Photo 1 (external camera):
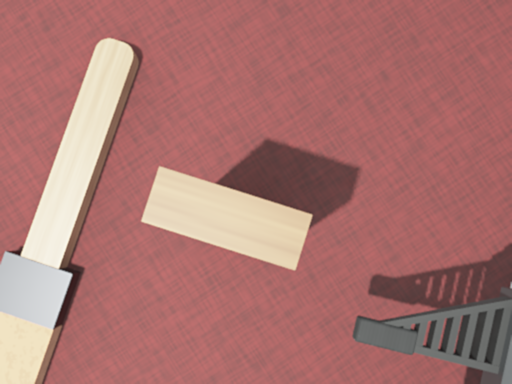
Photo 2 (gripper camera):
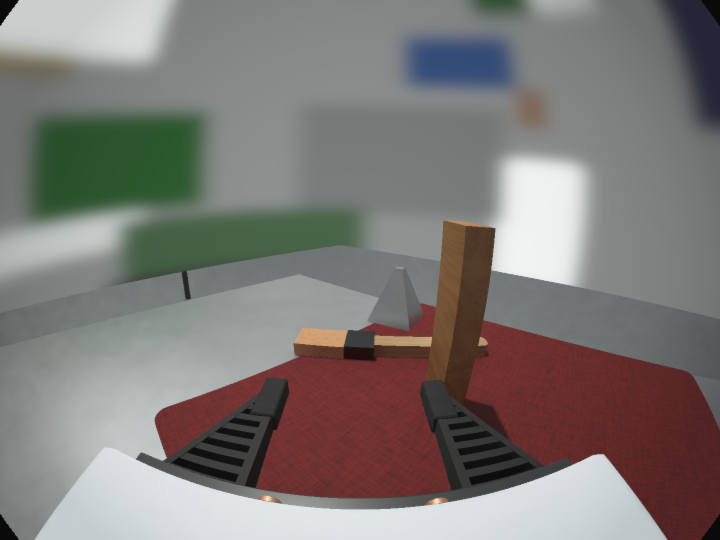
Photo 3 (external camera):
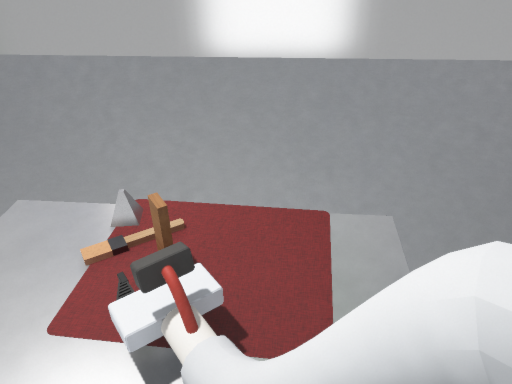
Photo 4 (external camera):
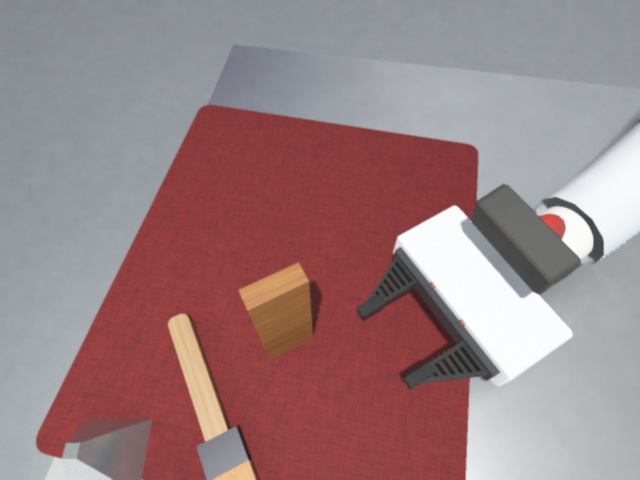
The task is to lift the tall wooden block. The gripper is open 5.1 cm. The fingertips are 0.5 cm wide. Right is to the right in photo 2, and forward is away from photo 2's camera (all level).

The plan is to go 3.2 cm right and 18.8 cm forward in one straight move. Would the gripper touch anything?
Yes
